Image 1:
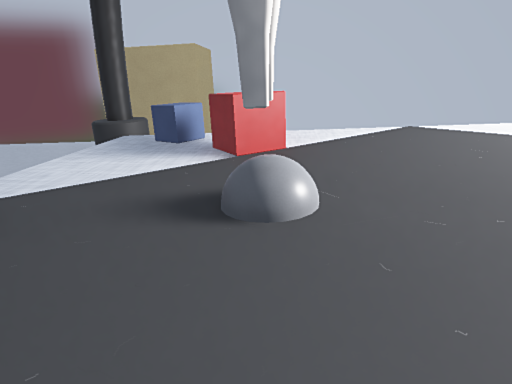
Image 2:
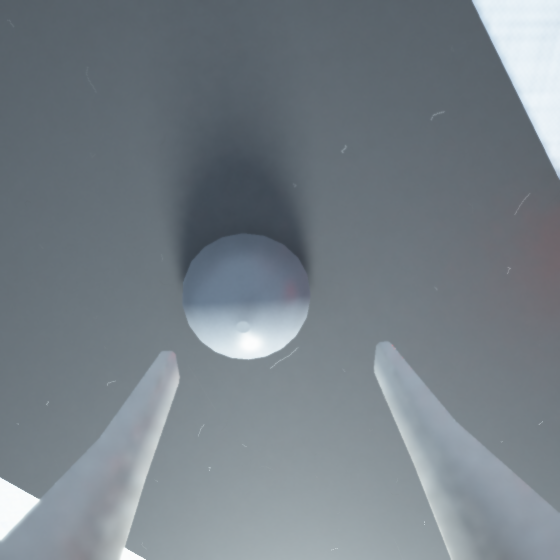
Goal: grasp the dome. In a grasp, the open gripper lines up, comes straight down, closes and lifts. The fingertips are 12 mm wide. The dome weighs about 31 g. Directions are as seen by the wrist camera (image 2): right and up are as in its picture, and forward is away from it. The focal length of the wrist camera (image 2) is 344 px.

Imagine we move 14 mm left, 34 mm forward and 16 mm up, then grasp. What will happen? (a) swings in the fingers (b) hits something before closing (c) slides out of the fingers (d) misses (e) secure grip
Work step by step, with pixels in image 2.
Open fingertips: (168, 304) and (317, 298)
Their height above the table: 19 mm
Way in: clear.
The fingers overlap it by 10 mm from their tips.
They meet a corner or a slope.
That's too steep for friction to hold.
Answer: c

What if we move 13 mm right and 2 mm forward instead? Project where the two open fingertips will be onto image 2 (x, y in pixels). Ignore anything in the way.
(219, 363) and (412, 355)

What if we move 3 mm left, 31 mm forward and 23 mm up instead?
(192, 287) and (345, 281)

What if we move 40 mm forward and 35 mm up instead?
(205, 259) and (349, 253)

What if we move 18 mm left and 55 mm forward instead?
(173, 336) and (304, 331)

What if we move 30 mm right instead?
(274, 365) and (470, 357)

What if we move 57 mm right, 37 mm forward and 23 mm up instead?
(341, 288) and (487, 282)

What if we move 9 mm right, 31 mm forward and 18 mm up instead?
(223, 300) and (375, 294)

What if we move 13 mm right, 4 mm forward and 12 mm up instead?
(221, 324) and (410, 317)
